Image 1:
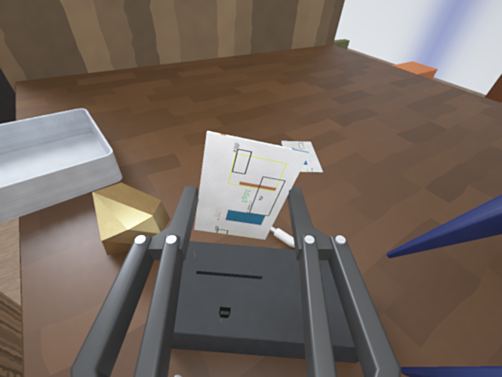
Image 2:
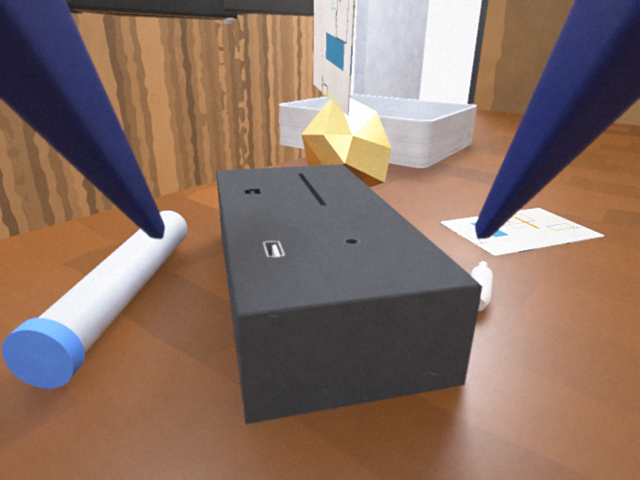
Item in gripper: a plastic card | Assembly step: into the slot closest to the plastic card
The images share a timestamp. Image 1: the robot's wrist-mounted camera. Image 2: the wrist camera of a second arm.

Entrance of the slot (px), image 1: [229, 275]
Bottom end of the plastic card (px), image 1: [230, 234]
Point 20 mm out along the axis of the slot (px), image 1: [229, 262]
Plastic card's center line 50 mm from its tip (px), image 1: [244, 189]
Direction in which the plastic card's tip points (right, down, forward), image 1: [-0.23, 0.68, 0.70]
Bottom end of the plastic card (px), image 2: [329, 98]
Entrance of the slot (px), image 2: [310, 187]
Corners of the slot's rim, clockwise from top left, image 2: [297, 173], [302, 173], [327, 205], [321, 205]
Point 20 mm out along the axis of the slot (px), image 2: [310, 149]
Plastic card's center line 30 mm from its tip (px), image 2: [331, 32]
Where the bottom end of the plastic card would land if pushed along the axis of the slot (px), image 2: [327, 186]
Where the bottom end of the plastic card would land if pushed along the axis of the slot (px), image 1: [229, 264]
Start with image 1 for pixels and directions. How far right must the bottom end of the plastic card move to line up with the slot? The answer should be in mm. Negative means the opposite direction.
-0.2
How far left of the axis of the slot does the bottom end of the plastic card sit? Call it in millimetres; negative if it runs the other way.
-0.2
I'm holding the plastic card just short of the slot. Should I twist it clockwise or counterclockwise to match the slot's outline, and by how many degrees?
Clockwise, 3 degrees.
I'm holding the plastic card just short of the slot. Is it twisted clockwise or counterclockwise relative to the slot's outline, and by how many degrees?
Counterclockwise, 3 degrees.
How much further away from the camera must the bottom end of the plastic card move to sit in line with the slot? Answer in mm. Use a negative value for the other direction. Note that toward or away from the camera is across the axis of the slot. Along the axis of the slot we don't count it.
-9.5
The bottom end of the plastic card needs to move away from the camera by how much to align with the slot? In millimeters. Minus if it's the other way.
-9.5
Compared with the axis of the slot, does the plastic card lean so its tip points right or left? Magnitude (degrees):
Left, 9°
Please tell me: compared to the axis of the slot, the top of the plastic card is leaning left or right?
Right
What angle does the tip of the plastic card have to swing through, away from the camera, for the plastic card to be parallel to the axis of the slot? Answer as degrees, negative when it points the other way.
-3
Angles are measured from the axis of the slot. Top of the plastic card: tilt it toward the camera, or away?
Away
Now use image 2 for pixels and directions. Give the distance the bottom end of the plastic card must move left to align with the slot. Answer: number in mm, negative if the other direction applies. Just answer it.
+9.0
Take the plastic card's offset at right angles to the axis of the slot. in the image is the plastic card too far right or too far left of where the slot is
too far right
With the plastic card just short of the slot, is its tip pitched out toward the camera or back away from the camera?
Back away from the camera
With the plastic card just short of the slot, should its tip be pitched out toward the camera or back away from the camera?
Out toward the camera
